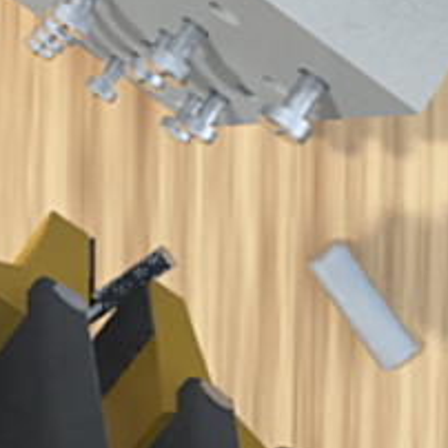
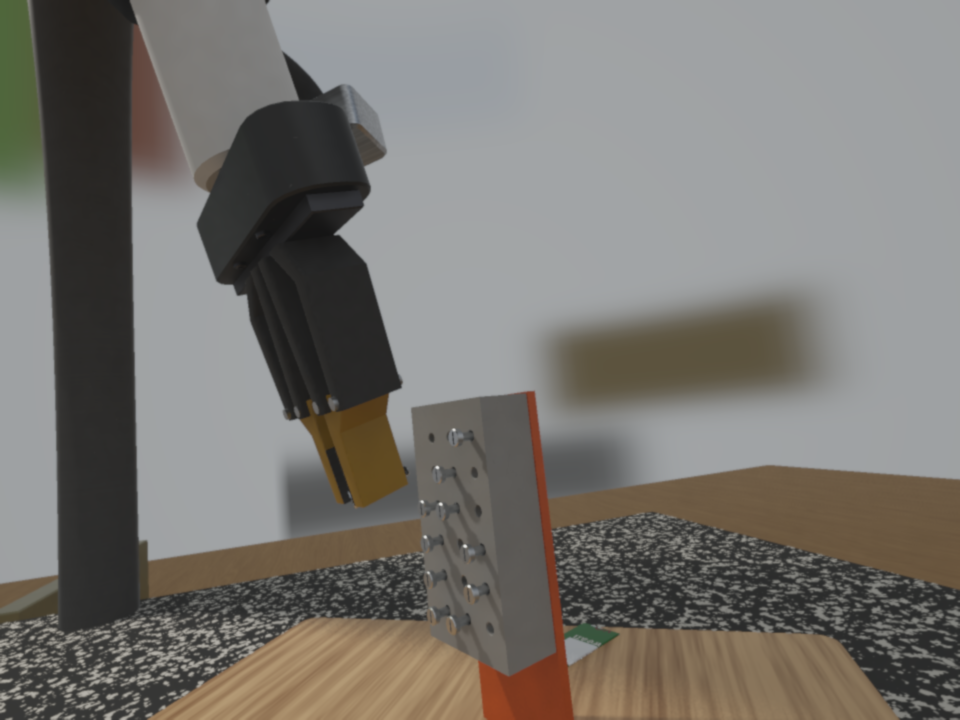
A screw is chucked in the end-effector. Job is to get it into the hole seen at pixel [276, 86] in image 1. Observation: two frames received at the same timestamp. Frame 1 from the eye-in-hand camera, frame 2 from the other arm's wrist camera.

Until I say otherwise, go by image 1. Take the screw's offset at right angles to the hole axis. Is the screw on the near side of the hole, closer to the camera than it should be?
Yes

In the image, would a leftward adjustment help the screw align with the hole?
Yes

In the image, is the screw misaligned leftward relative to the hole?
No

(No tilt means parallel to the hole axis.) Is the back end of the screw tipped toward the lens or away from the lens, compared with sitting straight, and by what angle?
Away from the lens, 17°

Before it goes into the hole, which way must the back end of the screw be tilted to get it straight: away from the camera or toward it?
The back end must be tilted 17° toward the camera.
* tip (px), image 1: [168, 255]
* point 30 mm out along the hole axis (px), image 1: [170, 245]
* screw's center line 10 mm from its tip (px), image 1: [115, 292]
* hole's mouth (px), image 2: [474, 473]
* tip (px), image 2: [407, 469]
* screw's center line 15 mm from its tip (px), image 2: [372, 488]
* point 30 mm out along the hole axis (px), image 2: [413, 484]
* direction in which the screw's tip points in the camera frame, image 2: [0.84, -0.39, 0.36]
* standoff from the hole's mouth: 31.7 mm
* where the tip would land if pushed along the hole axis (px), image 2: [471, 459]
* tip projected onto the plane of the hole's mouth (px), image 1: [285, 80]

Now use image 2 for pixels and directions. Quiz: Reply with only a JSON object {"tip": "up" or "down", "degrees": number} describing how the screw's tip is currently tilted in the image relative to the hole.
{"tip": "up", "degrees": 18}

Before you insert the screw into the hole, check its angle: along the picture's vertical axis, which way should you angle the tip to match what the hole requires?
Down

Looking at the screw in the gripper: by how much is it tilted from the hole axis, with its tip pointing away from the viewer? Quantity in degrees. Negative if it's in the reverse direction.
-19

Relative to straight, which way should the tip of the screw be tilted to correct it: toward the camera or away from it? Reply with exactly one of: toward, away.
away
